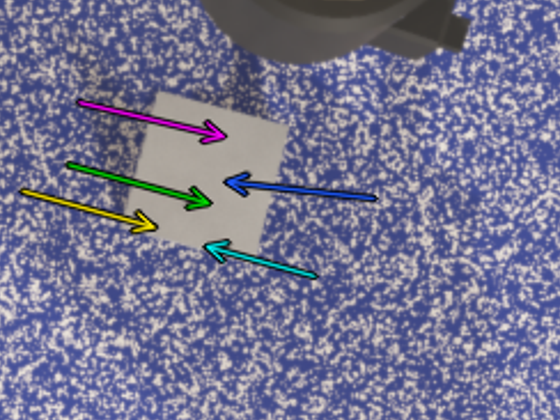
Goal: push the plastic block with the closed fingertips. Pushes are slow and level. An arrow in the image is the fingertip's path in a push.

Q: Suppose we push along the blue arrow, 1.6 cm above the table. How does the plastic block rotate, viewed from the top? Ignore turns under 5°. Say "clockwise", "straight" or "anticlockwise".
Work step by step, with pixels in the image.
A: The push goes from (374, 198) to (227, 182).
In the image, it goes mostly left.
The center of mass is at (201, 179).
The push's line passes through the center of mass.
Pushing left, through the center of mass, slides it with almost no turn.
Answer: straight
